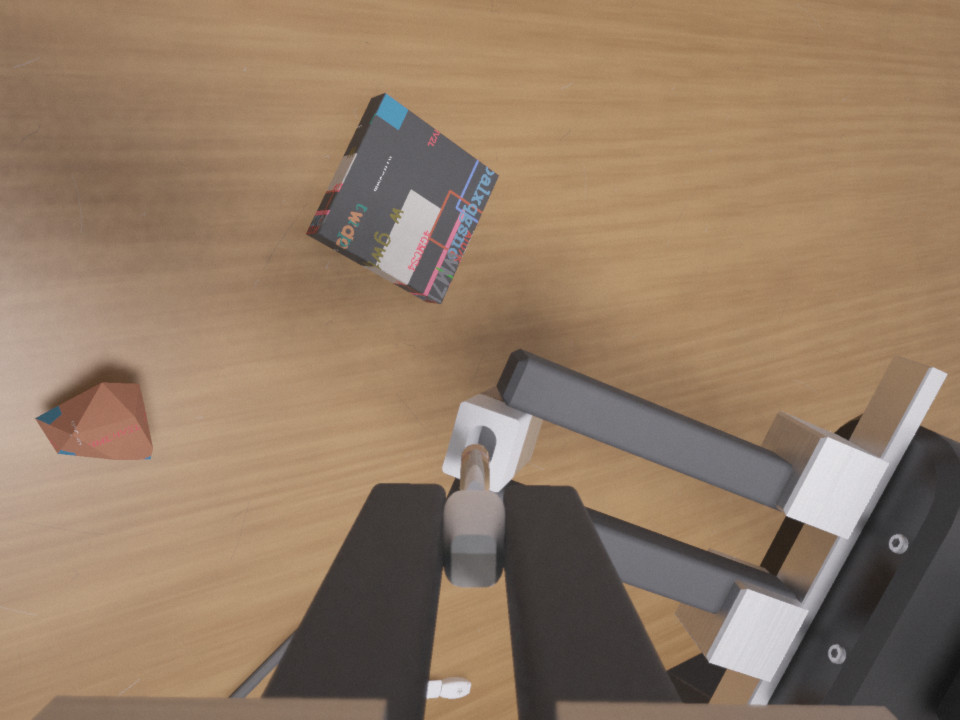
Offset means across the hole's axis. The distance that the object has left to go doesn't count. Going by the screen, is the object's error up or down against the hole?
The error is down on the screen.
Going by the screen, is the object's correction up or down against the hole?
The correction is up on the screen.
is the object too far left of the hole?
no
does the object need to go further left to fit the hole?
yes
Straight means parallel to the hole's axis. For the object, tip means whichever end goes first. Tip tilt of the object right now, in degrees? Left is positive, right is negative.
+17.1°
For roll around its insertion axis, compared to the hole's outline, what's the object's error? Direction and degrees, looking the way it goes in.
Counterclockwise 15.6°
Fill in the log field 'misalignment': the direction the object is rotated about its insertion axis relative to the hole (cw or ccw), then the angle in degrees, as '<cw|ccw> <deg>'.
ccw 15.6
